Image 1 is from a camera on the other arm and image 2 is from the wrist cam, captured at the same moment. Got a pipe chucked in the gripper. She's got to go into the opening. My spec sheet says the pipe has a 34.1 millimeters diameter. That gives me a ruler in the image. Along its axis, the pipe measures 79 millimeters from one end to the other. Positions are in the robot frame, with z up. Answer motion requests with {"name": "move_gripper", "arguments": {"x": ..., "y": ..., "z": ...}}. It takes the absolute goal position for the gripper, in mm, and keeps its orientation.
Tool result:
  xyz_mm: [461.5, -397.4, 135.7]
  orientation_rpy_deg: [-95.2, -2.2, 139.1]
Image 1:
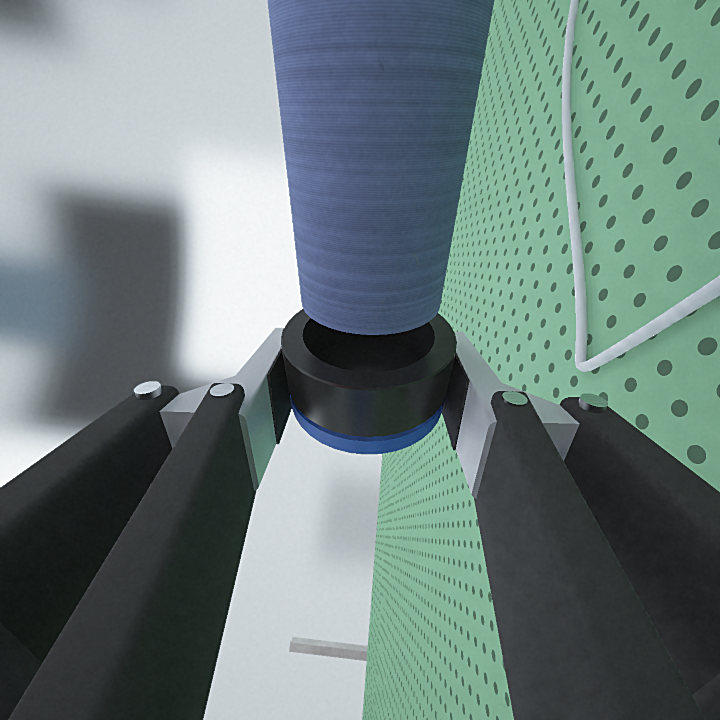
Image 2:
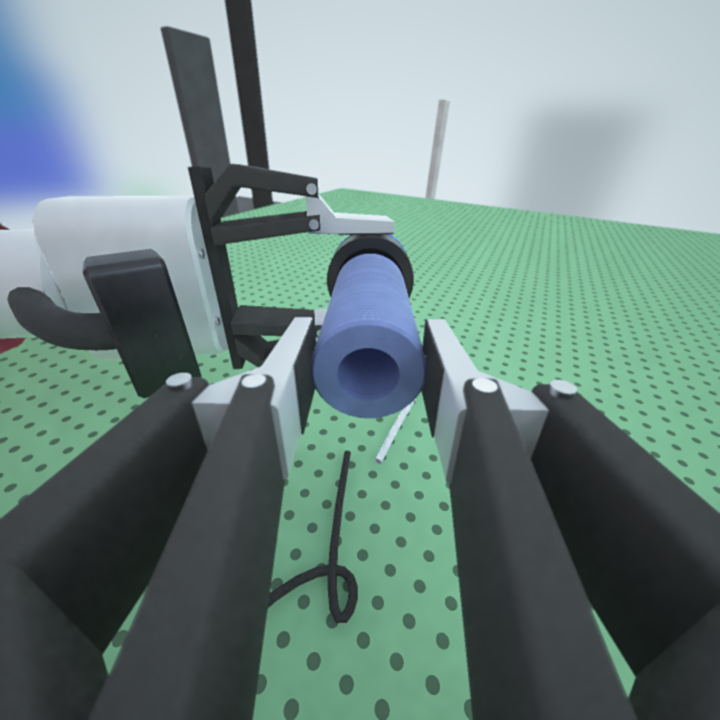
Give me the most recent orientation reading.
[-95.2, -2.2, 139.1]
